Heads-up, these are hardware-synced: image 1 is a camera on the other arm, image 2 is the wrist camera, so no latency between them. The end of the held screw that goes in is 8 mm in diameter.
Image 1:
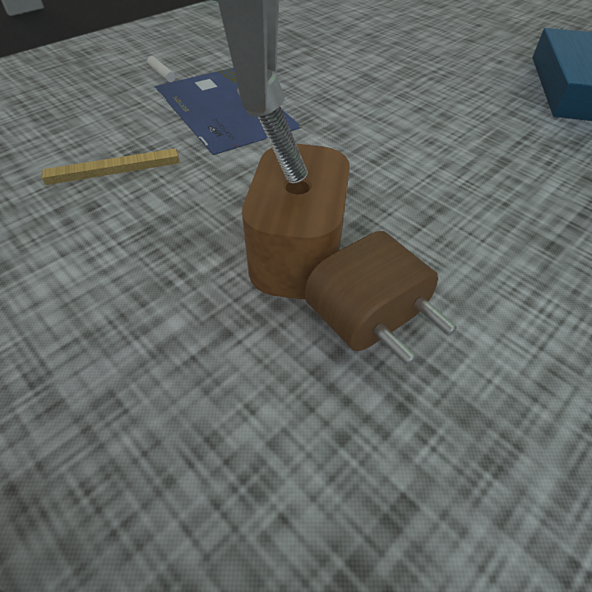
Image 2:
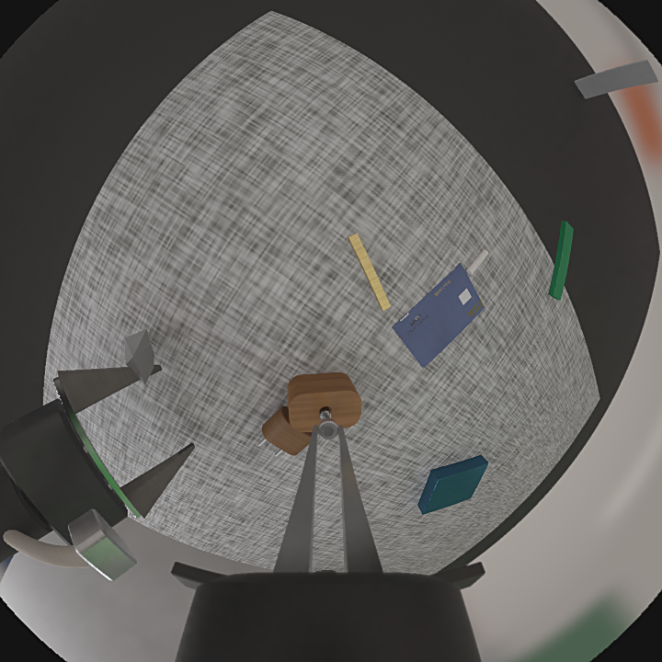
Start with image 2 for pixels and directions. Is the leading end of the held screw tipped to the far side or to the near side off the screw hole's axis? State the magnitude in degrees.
21° to the far side

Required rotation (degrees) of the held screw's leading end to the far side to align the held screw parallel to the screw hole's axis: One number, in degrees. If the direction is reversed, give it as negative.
-21
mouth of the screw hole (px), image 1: [297, 185]
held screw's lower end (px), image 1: [297, 176]
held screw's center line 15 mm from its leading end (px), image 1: [282, 140]
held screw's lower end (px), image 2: [325, 415]
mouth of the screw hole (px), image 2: [325, 411]
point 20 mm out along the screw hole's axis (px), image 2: [330, 428]
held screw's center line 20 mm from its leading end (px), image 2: [326, 423]
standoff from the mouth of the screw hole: 5 mm
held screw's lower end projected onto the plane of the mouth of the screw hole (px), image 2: [324, 412]
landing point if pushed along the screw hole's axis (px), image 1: [297, 187]

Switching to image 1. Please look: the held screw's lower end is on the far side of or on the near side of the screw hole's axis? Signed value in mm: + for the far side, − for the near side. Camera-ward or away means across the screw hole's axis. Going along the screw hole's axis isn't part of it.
-1
